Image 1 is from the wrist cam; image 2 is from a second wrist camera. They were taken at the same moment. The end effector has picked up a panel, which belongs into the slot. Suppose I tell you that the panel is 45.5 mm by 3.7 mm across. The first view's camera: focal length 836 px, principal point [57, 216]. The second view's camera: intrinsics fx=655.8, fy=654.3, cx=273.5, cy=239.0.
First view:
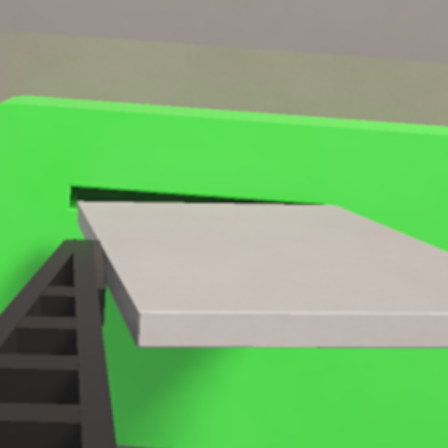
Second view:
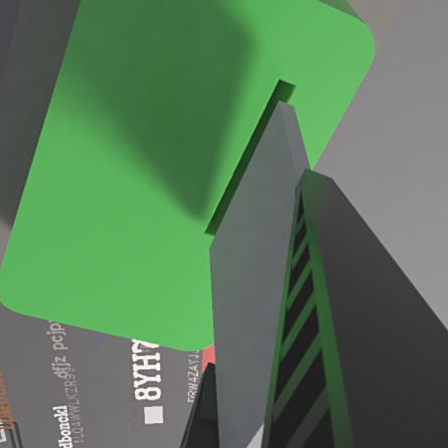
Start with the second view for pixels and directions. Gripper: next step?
Swing the panel's rear end 2° right and 5° closer to the camera, pivoting on its leading end. Roll it 3° clockwise, as seen from its rear end. Shift the panel 0.6 mm right and 1.0 mm closer to the camera. Then slide it straight in.
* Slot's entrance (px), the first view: [194, 206]
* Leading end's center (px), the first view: [207, 214]
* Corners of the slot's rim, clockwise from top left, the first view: [70, 186], [322, 205], [319, 227], [68, 208]
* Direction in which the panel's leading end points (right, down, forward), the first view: [-0.07, -0.18, 0.98]
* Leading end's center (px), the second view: [248, 182]
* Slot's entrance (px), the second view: [246, 163]
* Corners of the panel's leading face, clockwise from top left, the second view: [278, 100], [293, 105], [222, 251], [208, 247]
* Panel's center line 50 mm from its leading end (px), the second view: [270, 342]
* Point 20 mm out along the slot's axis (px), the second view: [255, 207]
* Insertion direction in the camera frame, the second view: [-0.13, -0.59, 0.80]
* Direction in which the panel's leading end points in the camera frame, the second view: [-0.11, -0.65, 0.75]
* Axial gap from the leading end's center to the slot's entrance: 6.9 mm
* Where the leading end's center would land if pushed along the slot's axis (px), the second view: [245, 167]
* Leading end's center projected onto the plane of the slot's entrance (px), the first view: [201, 207]
